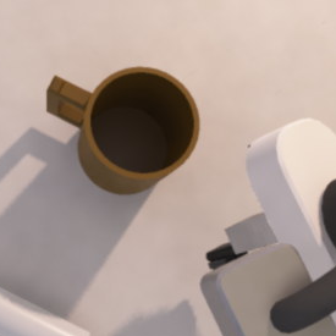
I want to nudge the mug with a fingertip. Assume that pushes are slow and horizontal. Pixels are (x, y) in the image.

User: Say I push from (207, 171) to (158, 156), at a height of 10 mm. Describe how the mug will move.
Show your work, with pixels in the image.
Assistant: In the image, it goes mostly left.
The center of mass is at (122, 134). Projected to the push's height, it's at (117, 142).
The push's line passes through the center of mass.
Pushing left, through the center of mass, slides it with almost no turn.
Answer: It slides along with almost no turn.
